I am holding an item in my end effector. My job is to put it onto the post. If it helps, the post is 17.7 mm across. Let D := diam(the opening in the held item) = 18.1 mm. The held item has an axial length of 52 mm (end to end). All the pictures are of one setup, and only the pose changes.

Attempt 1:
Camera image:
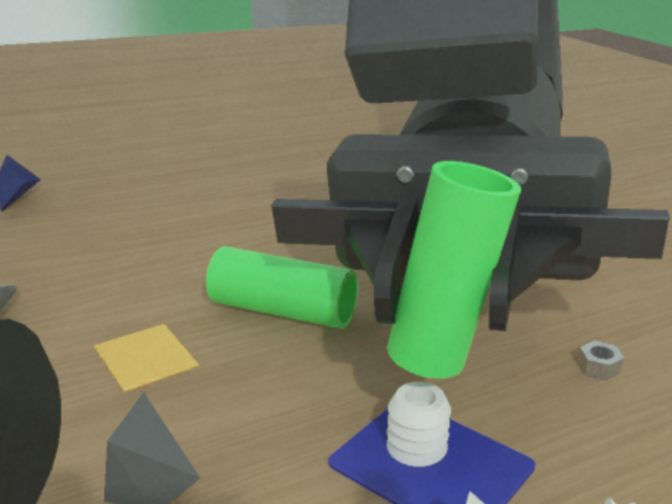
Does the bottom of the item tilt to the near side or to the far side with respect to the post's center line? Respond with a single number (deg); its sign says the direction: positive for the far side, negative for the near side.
-3.5
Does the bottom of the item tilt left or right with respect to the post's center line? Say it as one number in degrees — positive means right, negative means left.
-10.3
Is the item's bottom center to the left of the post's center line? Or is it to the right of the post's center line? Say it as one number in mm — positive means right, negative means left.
+1
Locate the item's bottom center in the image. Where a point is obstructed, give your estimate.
(425, 355)
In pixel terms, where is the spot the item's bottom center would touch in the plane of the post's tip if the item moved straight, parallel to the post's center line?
(423, 383)

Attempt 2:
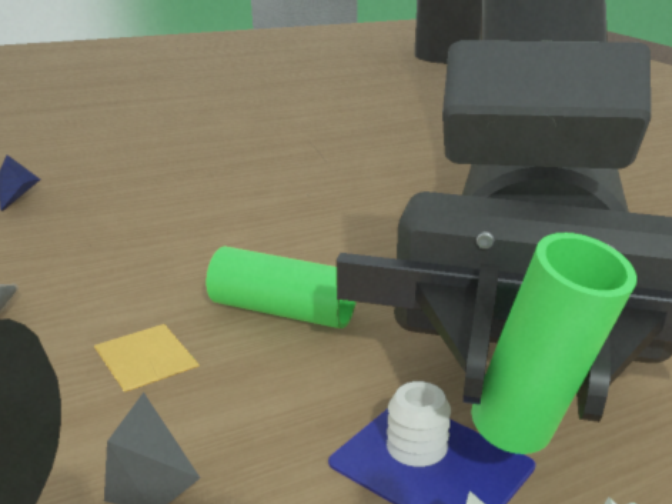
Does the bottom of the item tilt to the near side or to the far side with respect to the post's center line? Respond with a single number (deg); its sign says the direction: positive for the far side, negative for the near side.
+7.6
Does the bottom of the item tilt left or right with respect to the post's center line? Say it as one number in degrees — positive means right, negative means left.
-10.6
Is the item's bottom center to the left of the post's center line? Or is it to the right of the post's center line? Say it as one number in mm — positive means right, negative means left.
+25
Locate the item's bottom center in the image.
(511, 420)
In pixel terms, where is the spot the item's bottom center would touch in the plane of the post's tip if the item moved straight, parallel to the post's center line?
(510, 428)

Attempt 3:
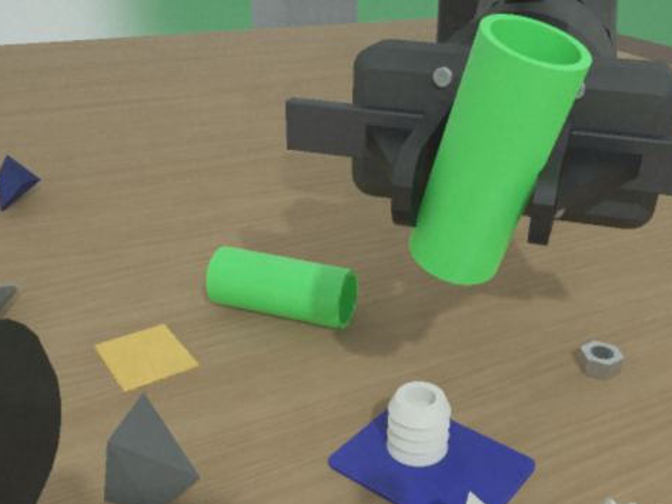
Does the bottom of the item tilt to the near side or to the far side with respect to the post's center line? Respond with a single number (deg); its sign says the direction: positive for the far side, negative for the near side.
+10.9
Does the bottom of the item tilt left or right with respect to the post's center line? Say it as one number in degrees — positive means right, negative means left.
-13.0
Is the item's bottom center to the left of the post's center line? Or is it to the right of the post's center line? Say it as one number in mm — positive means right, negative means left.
+6
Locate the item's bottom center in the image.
(453, 254)
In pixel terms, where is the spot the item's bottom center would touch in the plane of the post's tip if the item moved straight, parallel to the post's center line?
(439, 406)

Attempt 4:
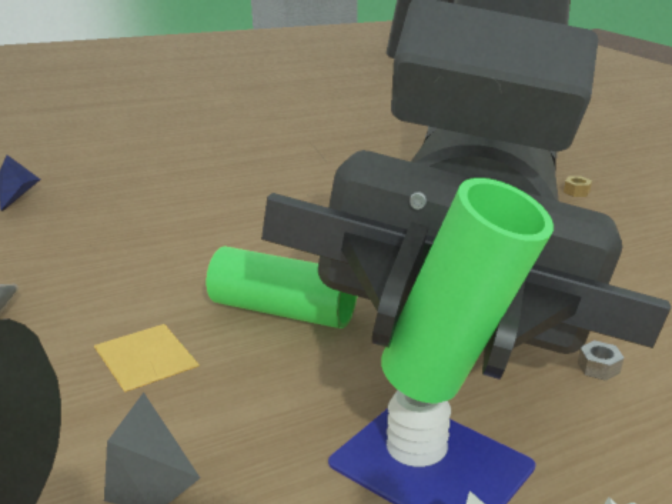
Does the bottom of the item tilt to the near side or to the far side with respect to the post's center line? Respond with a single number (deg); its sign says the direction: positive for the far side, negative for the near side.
+7.7
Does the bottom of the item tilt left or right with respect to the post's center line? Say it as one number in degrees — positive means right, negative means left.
-17.8
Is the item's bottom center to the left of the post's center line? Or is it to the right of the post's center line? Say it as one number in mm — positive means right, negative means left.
0
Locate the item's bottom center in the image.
(420, 371)
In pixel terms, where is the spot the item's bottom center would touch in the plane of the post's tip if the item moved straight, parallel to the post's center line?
(418, 411)

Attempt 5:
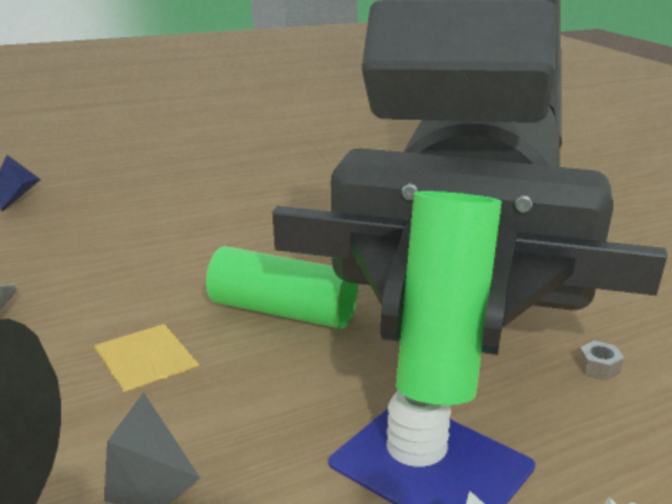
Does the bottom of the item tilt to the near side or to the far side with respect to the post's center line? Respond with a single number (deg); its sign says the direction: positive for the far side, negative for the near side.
-16.4
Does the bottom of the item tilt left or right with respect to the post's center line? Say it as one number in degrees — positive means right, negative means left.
-1.9
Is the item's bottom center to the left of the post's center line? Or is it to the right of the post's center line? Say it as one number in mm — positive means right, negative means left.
+4
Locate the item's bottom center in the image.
(435, 389)
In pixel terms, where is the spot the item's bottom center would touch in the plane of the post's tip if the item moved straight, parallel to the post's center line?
(434, 401)
